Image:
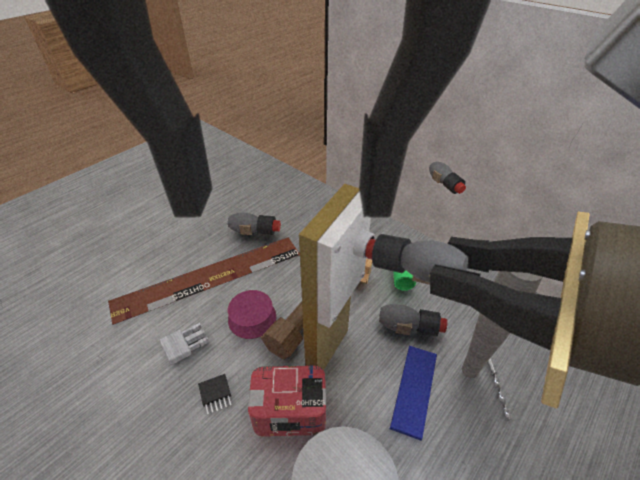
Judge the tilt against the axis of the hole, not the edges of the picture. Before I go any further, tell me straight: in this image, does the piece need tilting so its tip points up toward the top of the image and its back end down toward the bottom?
Yes
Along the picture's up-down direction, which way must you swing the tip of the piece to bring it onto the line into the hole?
Upward
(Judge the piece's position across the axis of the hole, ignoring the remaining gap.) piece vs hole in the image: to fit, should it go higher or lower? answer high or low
high
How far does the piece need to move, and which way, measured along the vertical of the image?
1.3 mm toward the top
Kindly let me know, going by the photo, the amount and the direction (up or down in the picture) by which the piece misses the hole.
Down, 1.3 mm
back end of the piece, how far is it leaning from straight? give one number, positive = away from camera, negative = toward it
-10°
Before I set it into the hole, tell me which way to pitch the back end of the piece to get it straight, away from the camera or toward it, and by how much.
Away from the camera by 10°
